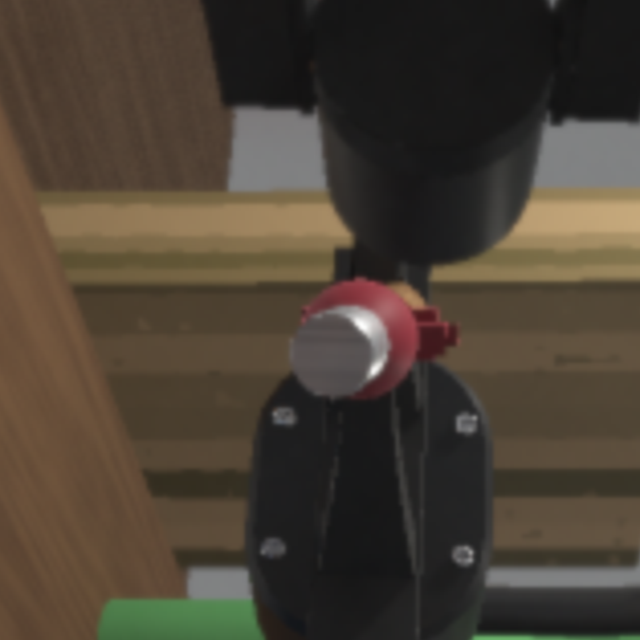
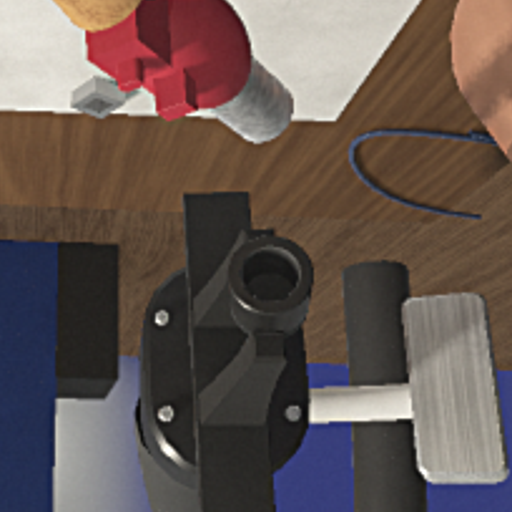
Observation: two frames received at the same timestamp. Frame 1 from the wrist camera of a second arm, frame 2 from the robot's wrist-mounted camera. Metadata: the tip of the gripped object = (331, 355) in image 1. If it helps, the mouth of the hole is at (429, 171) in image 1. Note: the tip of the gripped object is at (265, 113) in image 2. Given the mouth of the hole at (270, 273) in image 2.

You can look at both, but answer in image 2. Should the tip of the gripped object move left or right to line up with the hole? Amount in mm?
right, 2 mm
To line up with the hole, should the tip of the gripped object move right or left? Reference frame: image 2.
right
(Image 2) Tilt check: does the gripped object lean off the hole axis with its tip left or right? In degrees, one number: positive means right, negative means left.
24
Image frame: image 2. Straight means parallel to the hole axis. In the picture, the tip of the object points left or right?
right
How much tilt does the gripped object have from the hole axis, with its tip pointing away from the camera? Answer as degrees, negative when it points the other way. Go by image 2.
7
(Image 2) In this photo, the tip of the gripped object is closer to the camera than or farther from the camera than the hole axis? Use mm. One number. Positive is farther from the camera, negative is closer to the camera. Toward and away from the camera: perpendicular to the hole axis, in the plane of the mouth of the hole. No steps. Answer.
13
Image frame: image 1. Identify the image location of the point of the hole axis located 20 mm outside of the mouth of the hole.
(426, 253)
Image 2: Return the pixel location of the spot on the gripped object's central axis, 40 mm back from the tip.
(160, 24)
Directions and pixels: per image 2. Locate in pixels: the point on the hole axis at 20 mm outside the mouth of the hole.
(271, 244)
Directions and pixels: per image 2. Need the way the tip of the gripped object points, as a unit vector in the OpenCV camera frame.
[0.61, 0.21, 0.76]
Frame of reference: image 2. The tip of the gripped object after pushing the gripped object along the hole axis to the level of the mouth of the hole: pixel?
(263, 227)
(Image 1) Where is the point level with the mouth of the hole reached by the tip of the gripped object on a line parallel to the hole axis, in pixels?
(304, 161)
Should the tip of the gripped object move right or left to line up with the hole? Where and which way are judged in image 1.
right
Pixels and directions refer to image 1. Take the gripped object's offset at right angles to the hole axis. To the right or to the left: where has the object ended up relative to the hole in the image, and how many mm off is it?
To the left, 13 mm
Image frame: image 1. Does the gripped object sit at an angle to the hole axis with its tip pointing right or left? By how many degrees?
left, 6°
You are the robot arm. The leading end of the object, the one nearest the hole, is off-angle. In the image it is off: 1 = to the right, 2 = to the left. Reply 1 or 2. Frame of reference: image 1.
2
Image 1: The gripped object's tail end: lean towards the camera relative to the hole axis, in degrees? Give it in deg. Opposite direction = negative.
-24
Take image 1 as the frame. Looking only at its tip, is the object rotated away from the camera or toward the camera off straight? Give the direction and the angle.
Toward the camera, 24°
